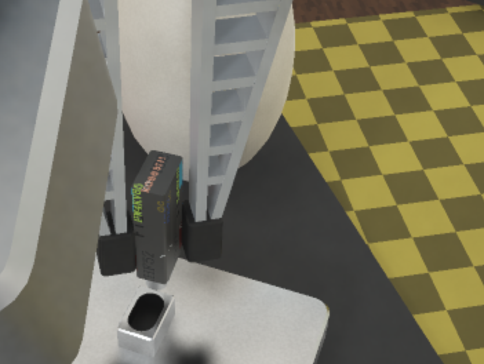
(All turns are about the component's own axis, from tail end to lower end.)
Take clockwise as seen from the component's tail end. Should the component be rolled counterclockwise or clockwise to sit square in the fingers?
counterclockwise
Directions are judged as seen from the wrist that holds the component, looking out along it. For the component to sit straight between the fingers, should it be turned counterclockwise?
yes
